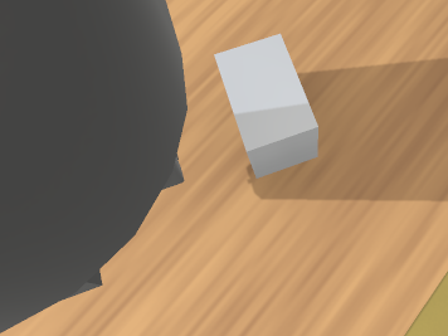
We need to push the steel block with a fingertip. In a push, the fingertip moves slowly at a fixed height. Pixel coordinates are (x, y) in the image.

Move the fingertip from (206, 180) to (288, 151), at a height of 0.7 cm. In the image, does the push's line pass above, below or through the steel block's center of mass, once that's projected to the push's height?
Below it

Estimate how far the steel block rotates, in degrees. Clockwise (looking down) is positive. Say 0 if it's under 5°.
-44
